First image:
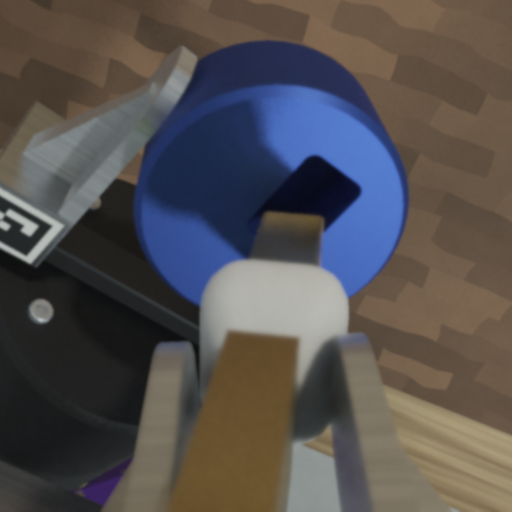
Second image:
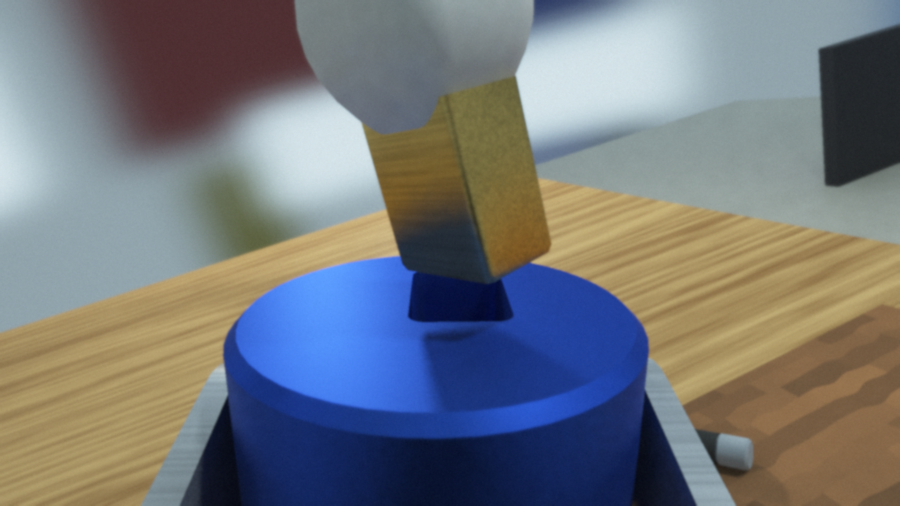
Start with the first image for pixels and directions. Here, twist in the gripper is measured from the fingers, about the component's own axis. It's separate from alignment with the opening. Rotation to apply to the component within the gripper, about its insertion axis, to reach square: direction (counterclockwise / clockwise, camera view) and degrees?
counterclockwise, 4°
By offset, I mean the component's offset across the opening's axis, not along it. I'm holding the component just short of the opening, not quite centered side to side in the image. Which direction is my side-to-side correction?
Rightward.
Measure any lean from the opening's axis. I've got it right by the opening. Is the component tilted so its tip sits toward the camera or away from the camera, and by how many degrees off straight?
Tip away from the camera, 11°
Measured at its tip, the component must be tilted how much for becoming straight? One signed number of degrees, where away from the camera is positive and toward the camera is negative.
-11°
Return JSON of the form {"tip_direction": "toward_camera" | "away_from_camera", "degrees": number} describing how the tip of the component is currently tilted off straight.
{"tip_direction": "away_from_camera", "degrees": 11}
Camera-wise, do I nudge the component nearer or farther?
nearer
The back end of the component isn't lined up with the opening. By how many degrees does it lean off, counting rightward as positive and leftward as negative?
-9°
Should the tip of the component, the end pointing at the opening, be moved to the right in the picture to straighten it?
No
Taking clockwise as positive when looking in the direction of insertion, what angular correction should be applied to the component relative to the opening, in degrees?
38°
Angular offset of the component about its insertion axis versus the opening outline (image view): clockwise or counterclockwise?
counterclockwise
